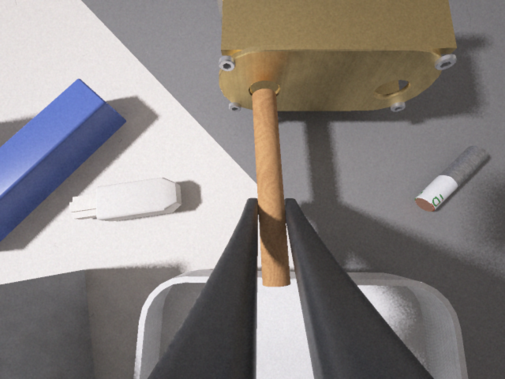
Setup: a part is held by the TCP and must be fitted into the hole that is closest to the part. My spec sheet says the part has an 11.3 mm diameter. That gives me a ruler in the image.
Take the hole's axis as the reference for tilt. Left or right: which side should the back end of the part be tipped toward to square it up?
Left

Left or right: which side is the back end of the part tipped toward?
Right

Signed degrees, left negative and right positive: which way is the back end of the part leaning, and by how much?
+4°

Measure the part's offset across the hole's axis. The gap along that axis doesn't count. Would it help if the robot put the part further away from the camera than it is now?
No
